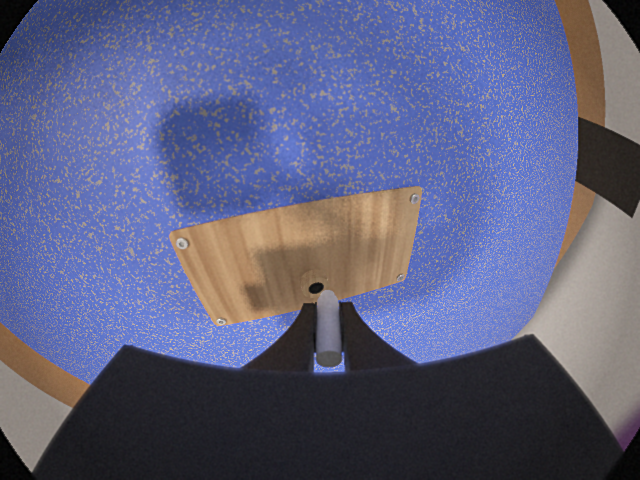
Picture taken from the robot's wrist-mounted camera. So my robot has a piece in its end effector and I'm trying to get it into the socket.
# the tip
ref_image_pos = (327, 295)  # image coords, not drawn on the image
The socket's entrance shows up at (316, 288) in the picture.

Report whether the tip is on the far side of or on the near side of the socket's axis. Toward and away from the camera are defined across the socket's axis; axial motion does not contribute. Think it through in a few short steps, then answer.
Tip at (327, 295), socket at (316, 288)
Gap along the axis ≈ 5.7 mm
Pushed straight in, it lands at (324, 287)
Its miss has a component of 2.2 px to the far side
Scale that way ≈ 1.43 px/mm
Offset = 2.2 / 1.43 = 1.5 mm
Final answer: Far side
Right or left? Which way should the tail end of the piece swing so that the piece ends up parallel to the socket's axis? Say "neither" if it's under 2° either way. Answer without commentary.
Right
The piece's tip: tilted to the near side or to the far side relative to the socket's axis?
Far side
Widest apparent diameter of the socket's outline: 15 px
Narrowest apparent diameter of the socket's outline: 10 px
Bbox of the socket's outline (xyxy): [308, 282, 323, 293]
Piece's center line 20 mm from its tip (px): (328, 323)
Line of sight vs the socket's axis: 47°
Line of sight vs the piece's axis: 33°
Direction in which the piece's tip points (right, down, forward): [0.02, -0.32, 0.95]
